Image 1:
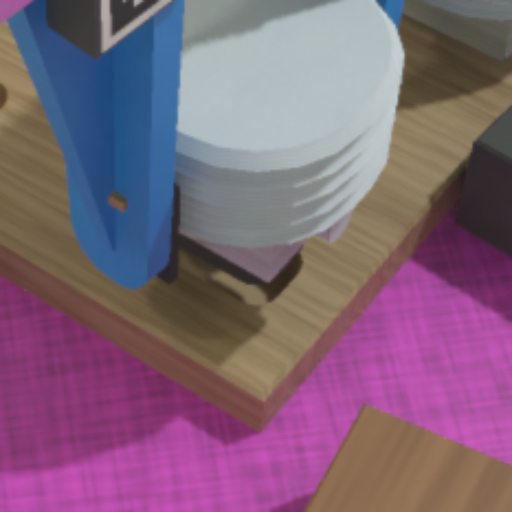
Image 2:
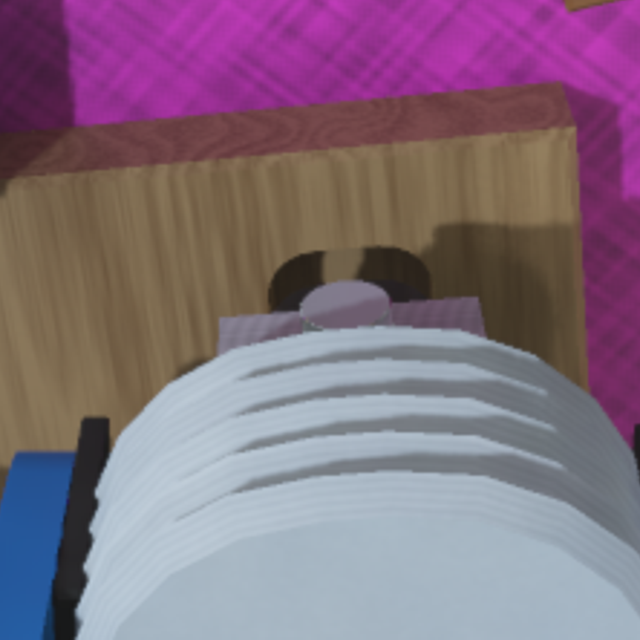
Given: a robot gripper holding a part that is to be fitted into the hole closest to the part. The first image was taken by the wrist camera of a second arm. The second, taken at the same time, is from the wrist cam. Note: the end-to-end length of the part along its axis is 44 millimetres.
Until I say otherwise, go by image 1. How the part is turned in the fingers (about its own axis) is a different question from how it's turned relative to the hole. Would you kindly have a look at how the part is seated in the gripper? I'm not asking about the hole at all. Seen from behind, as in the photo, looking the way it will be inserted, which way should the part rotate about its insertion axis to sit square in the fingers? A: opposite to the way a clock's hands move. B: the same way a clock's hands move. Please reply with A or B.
B
